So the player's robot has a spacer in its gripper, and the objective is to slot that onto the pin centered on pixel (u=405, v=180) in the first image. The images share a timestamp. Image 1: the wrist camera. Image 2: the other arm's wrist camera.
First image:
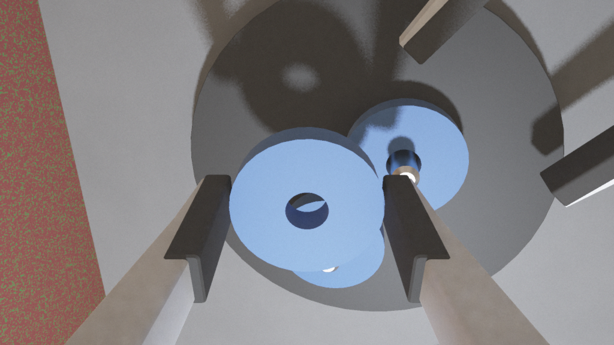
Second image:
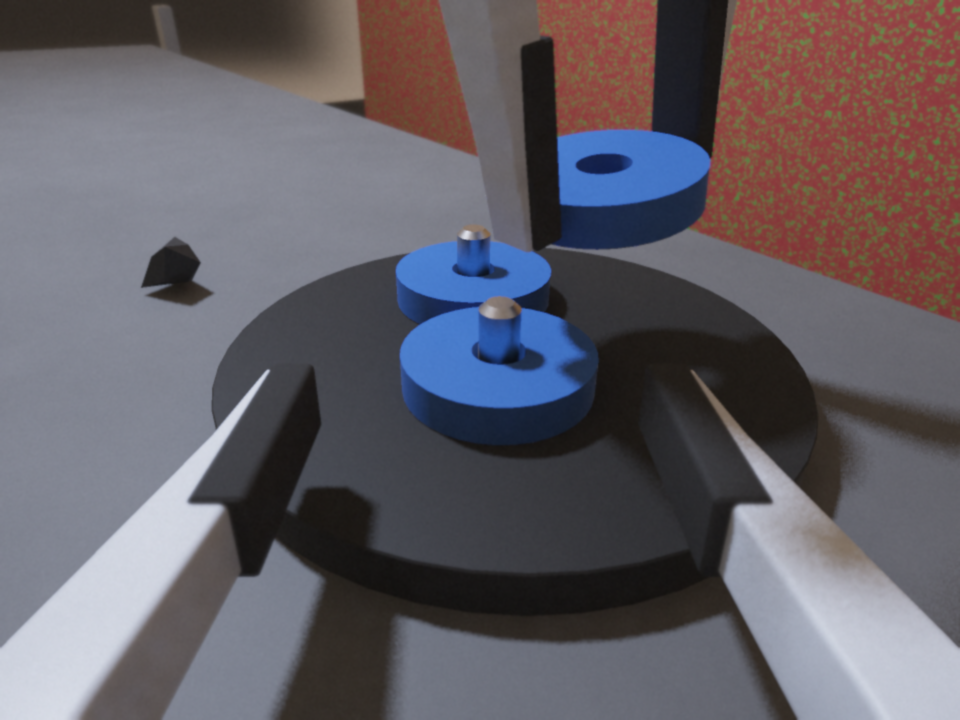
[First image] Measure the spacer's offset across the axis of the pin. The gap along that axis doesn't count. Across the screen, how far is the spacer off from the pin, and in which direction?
32 mm to the left
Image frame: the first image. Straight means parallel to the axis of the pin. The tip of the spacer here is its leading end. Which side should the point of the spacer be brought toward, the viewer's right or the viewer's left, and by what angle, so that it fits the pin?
The viewer's right, 9°
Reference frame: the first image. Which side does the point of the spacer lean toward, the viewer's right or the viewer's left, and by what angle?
The viewer's left, 9°
